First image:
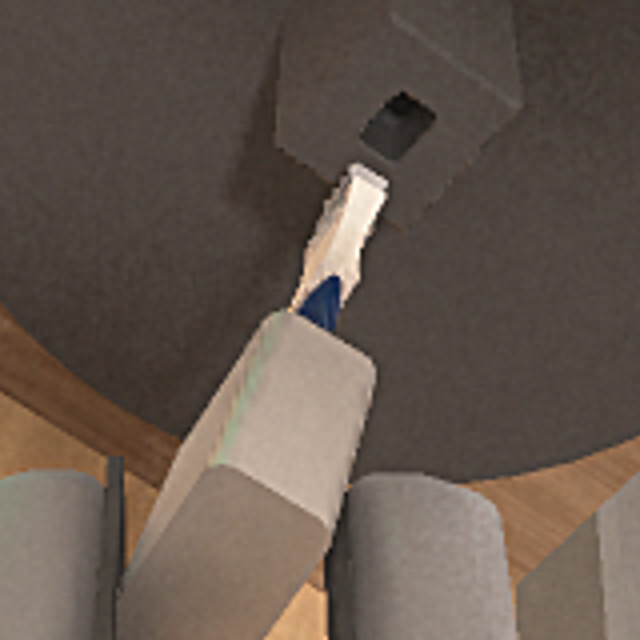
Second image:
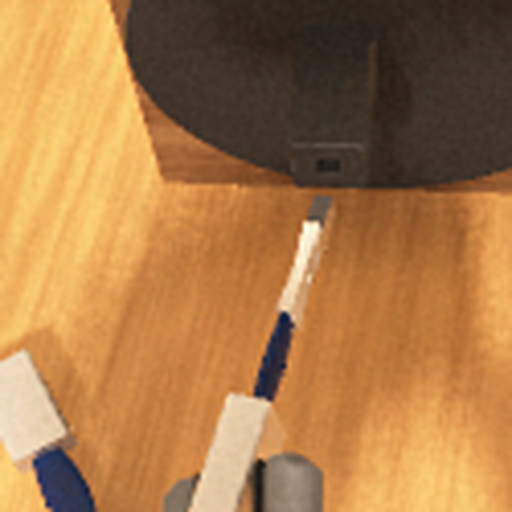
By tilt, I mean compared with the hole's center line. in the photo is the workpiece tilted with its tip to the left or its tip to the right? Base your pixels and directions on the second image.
right
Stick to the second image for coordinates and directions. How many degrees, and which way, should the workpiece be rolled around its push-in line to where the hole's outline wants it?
7° clockwise.
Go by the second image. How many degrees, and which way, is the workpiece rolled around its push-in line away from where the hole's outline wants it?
7° counterclockwise.
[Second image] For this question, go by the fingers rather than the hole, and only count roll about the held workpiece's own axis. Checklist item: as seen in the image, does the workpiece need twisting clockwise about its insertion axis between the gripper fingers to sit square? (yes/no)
No
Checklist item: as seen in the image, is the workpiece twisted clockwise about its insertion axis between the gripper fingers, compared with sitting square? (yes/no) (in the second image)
Yes
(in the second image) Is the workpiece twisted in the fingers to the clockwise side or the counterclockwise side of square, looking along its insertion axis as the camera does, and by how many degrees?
the clockwise side, 30 degrees
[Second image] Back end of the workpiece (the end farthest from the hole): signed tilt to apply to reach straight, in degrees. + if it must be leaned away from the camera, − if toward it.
2°
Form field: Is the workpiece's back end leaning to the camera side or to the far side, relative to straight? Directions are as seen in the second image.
The back end leans 2° to the camera side.
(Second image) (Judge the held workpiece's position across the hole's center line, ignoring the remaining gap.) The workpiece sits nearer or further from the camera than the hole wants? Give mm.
Further, 3.7 mm.
